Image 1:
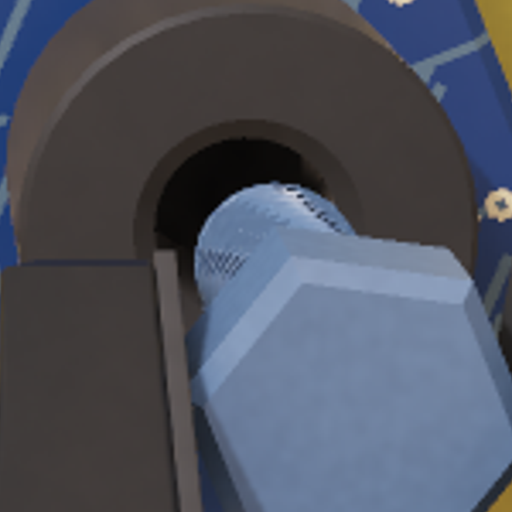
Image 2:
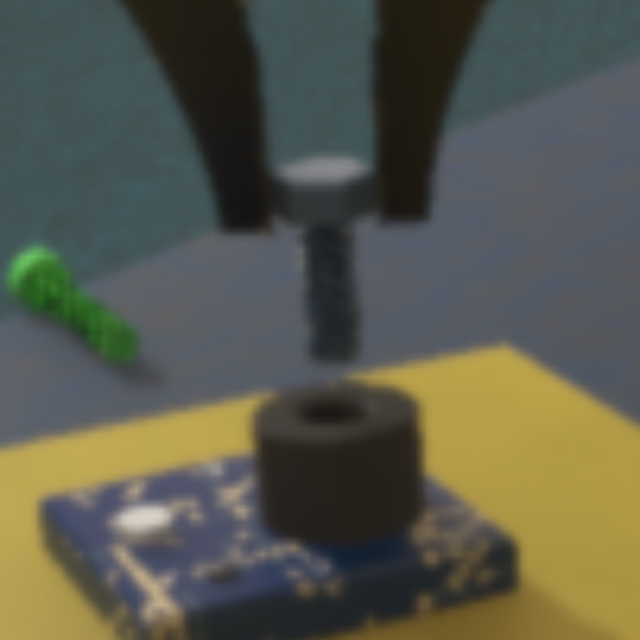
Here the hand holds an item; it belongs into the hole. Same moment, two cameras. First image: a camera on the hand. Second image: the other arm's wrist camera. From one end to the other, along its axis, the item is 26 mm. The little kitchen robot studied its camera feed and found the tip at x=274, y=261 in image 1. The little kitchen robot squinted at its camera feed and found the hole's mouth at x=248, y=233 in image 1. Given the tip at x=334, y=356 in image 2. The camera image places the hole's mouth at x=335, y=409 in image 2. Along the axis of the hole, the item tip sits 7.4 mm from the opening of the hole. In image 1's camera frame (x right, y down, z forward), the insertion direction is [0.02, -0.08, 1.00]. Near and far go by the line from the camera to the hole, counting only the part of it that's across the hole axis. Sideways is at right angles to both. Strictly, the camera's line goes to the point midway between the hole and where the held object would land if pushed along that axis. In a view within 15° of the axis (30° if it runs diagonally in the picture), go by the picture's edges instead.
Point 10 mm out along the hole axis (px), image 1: x=275, y=285
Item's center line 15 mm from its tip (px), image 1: x=321, y=351
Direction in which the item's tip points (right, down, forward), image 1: [0.02, -0.08, 1.00]
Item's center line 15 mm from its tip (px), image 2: x=327, y=248
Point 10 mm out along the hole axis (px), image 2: x=330, y=338
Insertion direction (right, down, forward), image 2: [0.00, 0.93, 0.36]
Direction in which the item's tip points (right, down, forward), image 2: [0.00, 0.93, 0.36]
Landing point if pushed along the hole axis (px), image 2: x=337, y=407
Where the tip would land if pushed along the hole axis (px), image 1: x=255, y=223
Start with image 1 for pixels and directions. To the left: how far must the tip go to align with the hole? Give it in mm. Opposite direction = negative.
0.5
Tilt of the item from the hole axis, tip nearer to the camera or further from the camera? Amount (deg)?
0°
